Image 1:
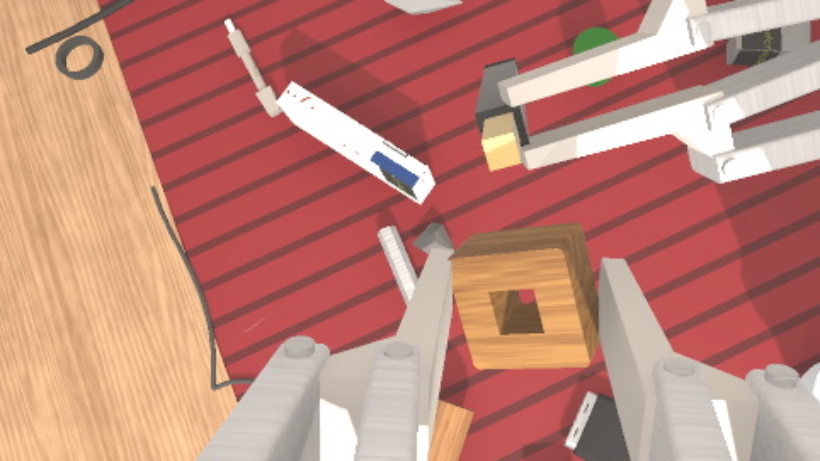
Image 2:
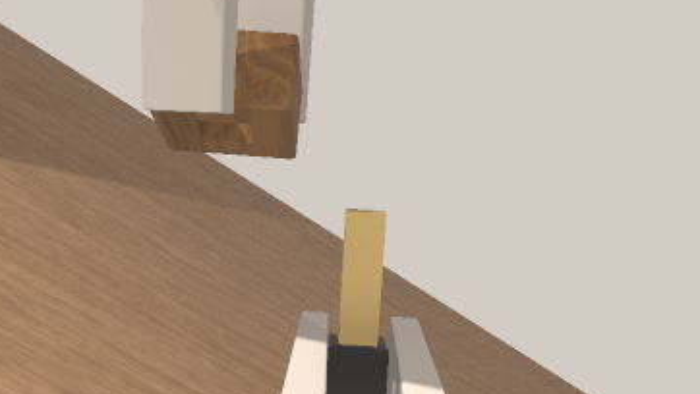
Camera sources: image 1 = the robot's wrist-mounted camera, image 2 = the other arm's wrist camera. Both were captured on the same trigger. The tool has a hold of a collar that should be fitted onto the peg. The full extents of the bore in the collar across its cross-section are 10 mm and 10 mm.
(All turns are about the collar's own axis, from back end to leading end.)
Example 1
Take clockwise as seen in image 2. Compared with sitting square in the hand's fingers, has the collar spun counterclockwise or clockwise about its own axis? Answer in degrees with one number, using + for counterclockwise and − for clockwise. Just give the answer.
-18
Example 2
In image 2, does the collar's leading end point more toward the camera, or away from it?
Toward
